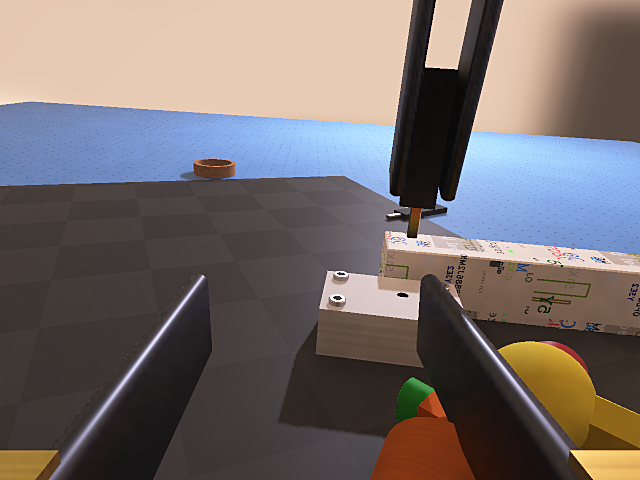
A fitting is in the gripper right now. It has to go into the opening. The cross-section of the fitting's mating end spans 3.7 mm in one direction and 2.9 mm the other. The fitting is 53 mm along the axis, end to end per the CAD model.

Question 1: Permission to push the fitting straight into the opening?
Yes. It's lined up and straight, so push it straight in.
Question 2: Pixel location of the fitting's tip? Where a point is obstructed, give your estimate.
(411, 237)
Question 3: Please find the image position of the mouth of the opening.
(402, 295)
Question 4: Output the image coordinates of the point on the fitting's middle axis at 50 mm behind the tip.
(436, 79)
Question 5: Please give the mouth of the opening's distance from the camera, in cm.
16.4 cm
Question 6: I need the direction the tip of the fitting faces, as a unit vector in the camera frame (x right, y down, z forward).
[-0.06, 0.93, 0.37]
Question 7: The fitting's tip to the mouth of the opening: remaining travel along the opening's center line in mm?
22 mm
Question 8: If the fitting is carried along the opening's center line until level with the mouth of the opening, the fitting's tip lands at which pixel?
(402, 295)
